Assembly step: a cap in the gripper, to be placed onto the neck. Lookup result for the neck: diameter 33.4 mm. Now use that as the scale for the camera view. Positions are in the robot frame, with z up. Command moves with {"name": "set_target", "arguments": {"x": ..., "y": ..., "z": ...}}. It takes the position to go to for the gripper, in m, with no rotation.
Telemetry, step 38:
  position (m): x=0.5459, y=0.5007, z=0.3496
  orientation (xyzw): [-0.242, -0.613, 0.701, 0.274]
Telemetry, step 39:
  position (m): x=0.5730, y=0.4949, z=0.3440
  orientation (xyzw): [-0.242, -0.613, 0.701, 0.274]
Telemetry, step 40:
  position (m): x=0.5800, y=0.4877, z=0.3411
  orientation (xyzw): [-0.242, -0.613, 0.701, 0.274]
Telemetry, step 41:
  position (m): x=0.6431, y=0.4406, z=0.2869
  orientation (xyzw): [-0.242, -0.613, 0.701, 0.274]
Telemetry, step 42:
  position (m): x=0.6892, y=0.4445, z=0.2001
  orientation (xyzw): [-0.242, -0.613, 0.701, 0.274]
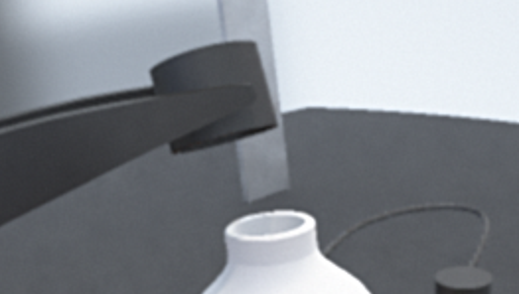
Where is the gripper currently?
x=0.6892, y=0.4445, z=0.2001

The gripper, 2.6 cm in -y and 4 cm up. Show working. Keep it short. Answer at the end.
Now at x=0.6892, y=0.4445, z=0.2001
Move by x=0.0000, y=-0.0260, z=0.0400
x: 0.6892 + 0.0000 = 0.6892
y: 0.4445 - 0.0260 = 0.4185
z: 0.2001 + 0.0400 = 0.2401
Answer: {"name": "set_target", "arguments": {"x": 0.6892, "y": 0.4185, "z": 0.2401}}

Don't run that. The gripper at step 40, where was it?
x=0.5800, y=0.4877, z=0.3411

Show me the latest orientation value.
[-0.242, -0.613, 0.701, 0.274]
